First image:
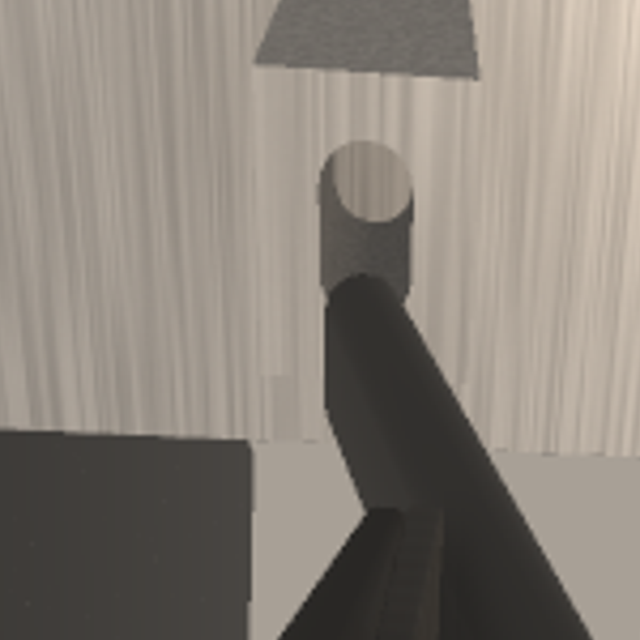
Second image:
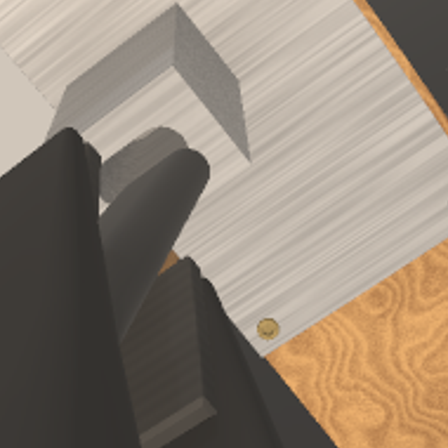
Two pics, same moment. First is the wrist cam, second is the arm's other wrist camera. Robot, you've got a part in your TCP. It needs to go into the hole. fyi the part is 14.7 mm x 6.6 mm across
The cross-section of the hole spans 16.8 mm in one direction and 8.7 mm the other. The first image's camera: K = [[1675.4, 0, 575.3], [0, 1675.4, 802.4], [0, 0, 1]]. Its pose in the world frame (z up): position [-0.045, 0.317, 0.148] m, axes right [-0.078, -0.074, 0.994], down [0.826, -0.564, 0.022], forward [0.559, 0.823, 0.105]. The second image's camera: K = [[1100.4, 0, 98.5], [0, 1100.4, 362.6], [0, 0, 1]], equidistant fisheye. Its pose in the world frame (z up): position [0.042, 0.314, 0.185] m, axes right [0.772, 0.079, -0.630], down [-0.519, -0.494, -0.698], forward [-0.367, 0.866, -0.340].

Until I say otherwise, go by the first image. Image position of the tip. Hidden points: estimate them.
[361, 356]
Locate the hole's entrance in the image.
[365, 233]
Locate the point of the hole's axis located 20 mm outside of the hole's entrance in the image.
[359, 301]
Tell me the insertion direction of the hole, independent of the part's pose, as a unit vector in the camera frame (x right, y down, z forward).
[-0.07, -0.56, 0.82]
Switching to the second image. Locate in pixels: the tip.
[164, 187]
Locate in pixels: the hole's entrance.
[141, 167]
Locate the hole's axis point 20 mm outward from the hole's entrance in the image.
[134, 214]
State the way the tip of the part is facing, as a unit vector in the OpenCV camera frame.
[0.20, -0.35, 0.92]
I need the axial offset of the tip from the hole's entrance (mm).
18 mm
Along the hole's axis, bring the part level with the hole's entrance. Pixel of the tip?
[167, 147]
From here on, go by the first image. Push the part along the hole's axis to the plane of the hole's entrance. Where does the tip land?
[367, 291]
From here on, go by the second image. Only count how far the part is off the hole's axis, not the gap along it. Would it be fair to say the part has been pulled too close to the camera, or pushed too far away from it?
pulled
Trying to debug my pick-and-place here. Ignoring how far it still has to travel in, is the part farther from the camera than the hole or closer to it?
Closer
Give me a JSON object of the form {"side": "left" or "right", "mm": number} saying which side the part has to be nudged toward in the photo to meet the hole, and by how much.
{"side": "left", "mm": 4}
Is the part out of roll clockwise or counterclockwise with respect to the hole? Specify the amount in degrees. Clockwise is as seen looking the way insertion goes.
0 degrees
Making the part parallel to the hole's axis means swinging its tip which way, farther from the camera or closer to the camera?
closer
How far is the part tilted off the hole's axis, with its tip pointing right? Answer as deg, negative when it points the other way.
8
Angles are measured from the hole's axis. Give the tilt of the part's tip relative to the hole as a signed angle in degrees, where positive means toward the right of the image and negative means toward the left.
+8°
